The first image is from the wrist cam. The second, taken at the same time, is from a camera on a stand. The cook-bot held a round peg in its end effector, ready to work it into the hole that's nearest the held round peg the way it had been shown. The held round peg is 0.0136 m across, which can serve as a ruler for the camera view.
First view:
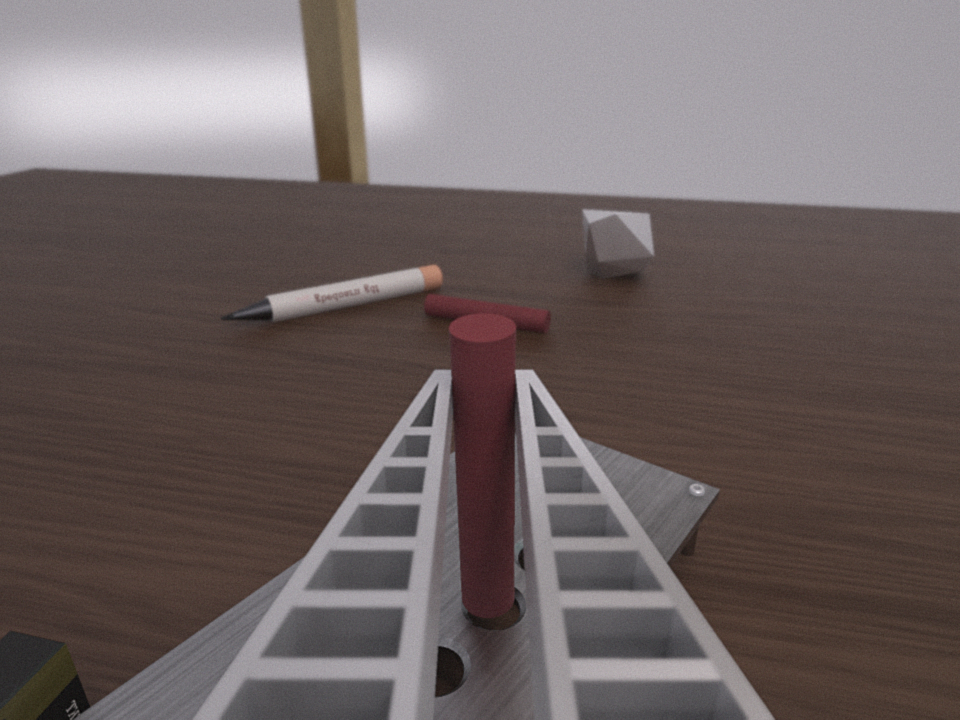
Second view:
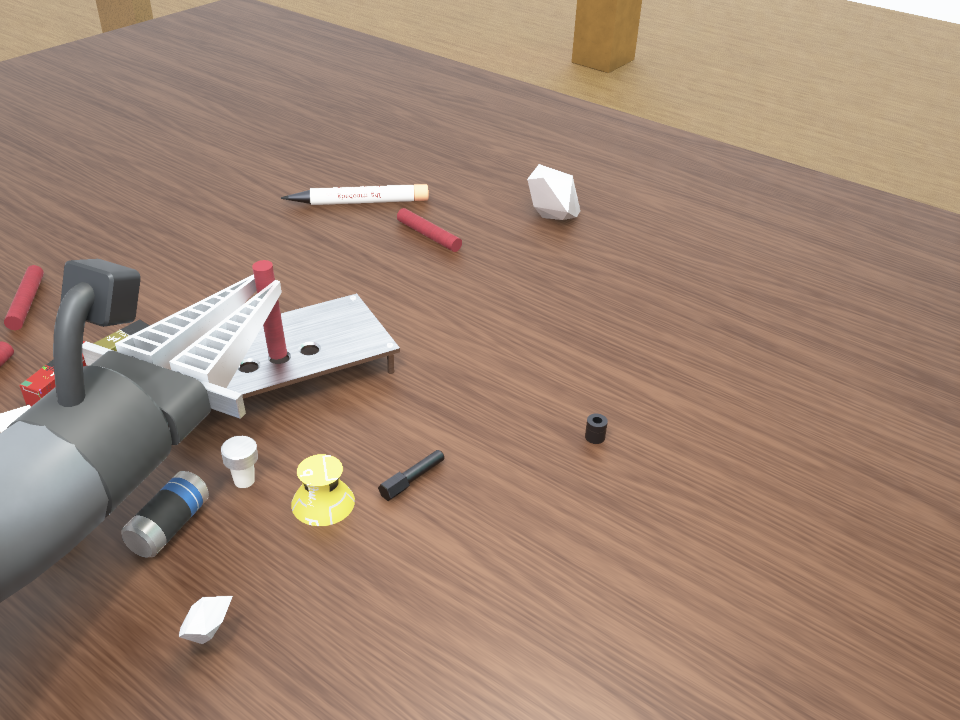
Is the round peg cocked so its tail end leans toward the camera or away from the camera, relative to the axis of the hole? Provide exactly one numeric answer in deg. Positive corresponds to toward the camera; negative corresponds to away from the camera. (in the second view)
1
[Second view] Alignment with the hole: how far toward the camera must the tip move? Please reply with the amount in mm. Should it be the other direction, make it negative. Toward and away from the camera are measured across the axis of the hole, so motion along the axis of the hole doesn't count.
1.3
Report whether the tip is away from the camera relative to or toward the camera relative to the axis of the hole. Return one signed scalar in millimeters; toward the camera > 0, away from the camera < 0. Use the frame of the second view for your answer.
-1.3
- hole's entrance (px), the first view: [493, 604]
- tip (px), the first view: [487, 596]
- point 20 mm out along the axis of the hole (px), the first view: [494, 544]
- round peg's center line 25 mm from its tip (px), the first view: [486, 521]
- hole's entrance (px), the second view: [279, 356]
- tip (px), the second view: [277, 353]
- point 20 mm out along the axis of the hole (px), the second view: [276, 334]
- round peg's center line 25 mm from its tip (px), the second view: [273, 326]
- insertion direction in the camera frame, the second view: [-0.03, 0.79, 0.61]
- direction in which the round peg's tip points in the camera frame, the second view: [0.00, 0.78, 0.63]
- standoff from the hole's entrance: 2.3 mm
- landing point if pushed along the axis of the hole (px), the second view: [278, 356]
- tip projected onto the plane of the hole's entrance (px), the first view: [487, 603]
